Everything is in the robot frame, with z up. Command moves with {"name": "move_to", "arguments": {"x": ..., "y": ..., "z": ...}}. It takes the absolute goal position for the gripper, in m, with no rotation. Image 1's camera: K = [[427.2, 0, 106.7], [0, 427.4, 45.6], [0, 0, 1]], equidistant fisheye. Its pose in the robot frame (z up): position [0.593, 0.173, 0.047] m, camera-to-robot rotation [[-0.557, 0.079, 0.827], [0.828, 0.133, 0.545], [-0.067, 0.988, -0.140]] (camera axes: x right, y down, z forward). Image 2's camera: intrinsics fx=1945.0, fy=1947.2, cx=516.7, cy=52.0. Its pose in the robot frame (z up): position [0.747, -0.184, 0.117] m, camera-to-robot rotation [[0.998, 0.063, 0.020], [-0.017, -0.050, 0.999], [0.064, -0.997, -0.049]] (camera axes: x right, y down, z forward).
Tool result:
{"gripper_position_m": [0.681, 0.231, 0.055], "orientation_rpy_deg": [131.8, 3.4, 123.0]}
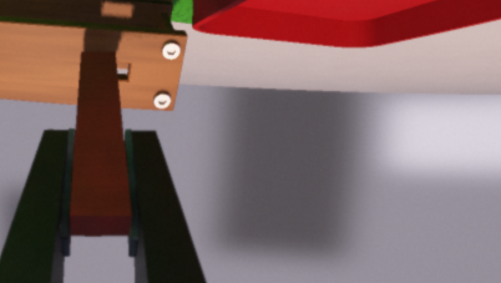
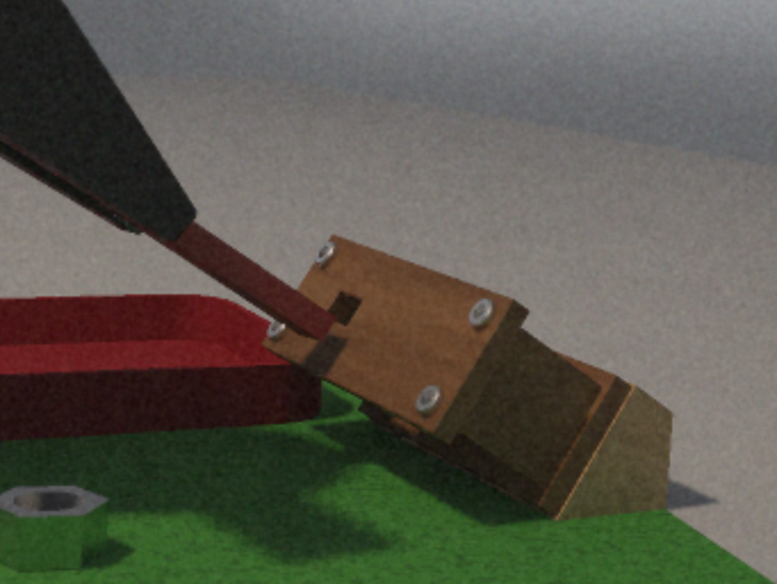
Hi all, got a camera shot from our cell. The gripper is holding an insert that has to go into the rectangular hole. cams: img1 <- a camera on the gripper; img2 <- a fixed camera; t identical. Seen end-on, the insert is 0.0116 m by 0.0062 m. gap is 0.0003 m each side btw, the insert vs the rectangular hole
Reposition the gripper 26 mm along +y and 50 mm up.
{"name": "move_to", "arguments": {"x": 0.681, "y": 0.257, "z": 0.105}}
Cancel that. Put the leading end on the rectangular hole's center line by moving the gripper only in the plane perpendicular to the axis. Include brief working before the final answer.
Now at [0.681, 0.231, 0.055]
Move by [0.000, 0.007, 0.006]
x: 0.681 + 0.000 = 0.681
y: 0.231 + 0.007 = 0.238
z: 0.055 + 0.006 = 0.061
So: {"name": "move_to", "arguments": {"x": 0.681, "y": 0.238, "z": 0.061}}
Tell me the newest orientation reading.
[131.8, 3.4, 123.0]
